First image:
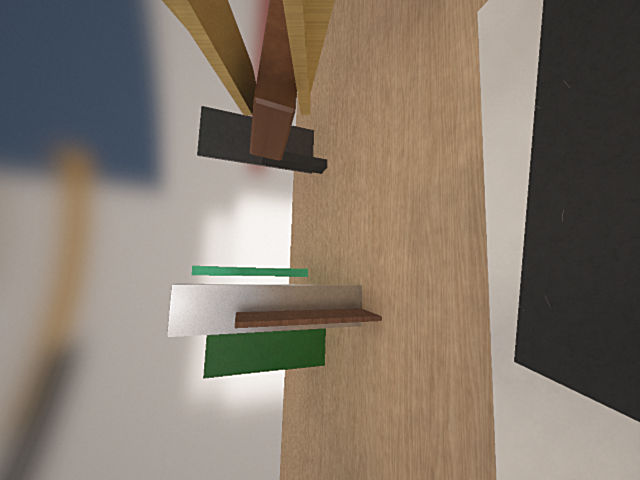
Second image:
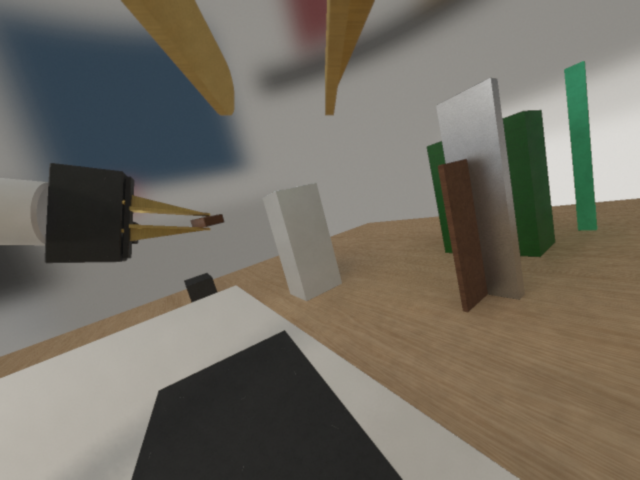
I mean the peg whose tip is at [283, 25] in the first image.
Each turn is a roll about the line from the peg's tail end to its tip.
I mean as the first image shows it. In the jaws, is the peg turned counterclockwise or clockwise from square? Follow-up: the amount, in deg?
Clockwise, 19°

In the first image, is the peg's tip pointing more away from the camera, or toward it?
Away
